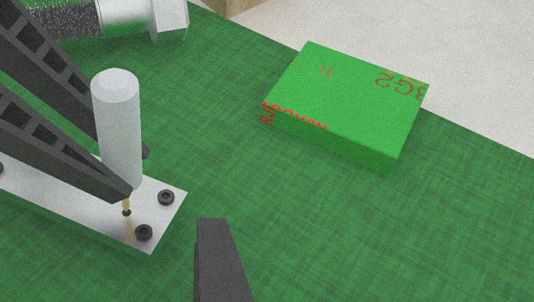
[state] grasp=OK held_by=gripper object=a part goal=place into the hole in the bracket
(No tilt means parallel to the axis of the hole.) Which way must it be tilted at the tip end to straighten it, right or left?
right
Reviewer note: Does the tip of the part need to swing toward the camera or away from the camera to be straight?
The tip needs to swing 3° toward the camera.
